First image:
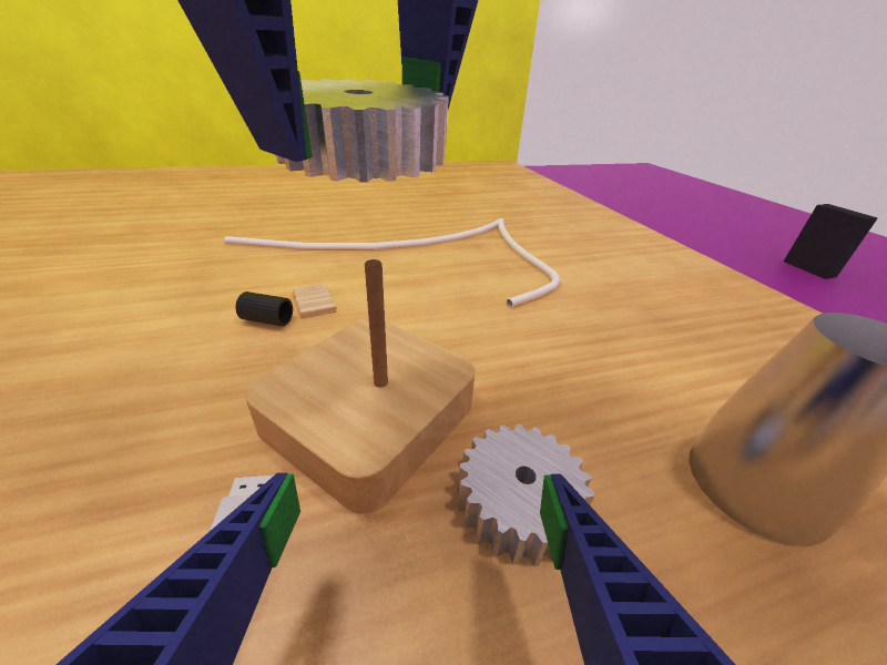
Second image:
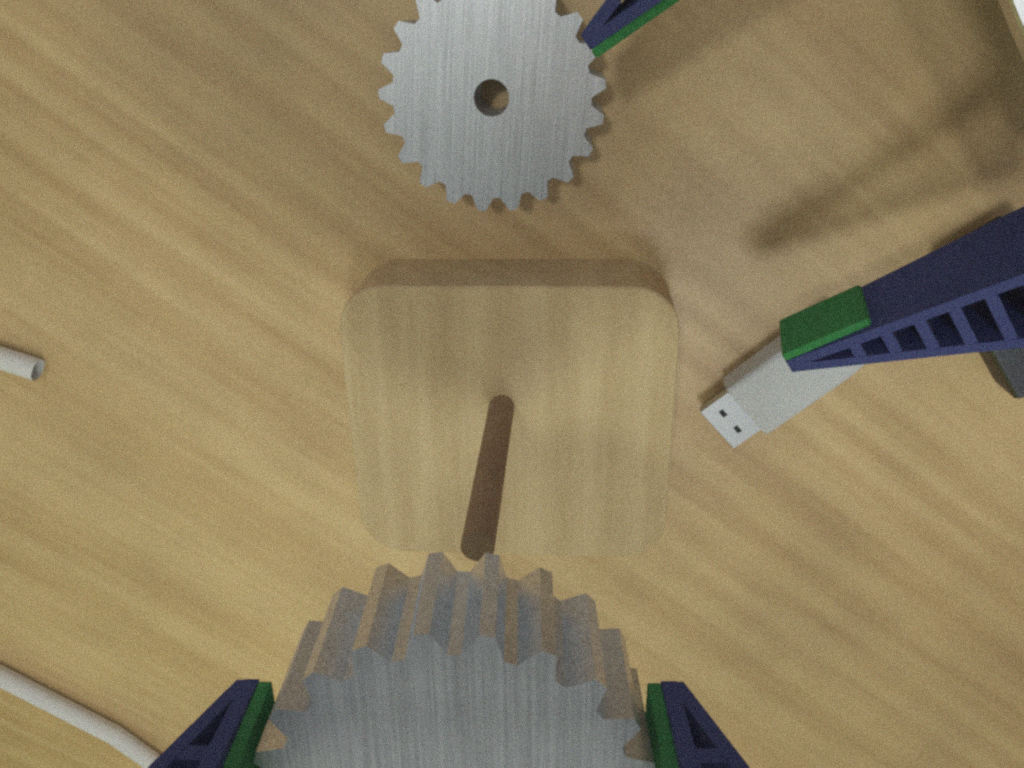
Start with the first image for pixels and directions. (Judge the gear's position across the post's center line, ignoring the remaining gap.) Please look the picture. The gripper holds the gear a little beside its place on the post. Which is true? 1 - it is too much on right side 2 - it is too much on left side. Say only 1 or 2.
2

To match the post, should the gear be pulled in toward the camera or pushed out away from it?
Pushed out

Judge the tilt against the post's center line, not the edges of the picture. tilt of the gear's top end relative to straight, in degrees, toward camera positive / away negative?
+4°

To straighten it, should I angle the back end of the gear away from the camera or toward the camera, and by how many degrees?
Away from the camera, 4 degrees

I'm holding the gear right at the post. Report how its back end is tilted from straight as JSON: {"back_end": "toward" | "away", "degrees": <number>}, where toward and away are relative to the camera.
{"back_end": "toward", "degrees": 4}
